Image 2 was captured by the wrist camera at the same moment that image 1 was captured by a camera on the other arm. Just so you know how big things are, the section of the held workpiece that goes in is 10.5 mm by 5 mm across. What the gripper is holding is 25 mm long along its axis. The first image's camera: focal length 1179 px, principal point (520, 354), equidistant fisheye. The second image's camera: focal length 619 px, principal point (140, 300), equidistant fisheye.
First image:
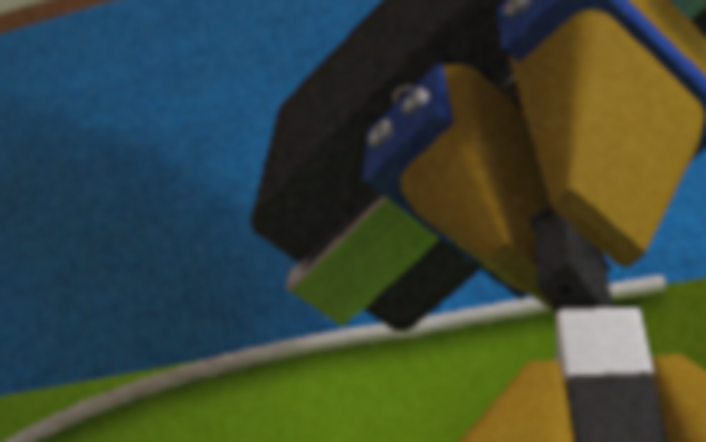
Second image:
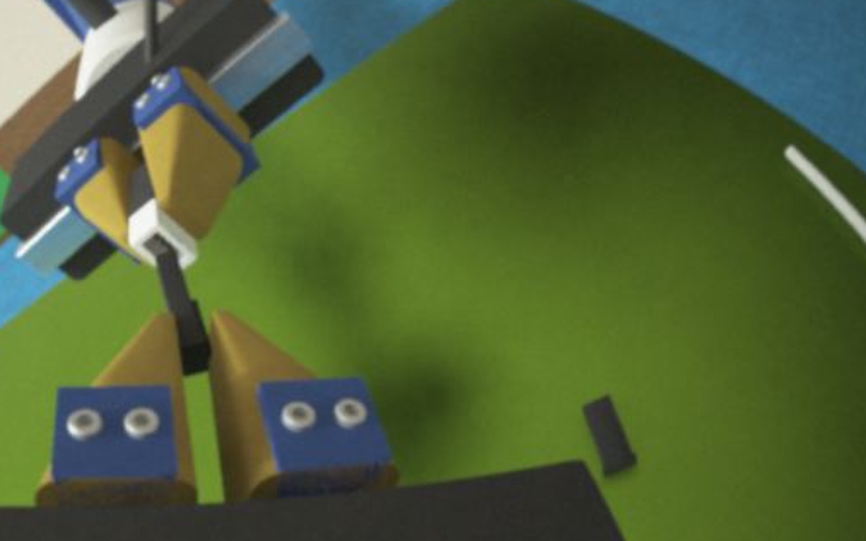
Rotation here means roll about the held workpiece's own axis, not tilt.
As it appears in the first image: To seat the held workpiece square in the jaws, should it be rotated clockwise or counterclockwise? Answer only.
Counterclockwise
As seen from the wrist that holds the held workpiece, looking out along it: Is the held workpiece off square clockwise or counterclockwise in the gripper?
Counterclockwise
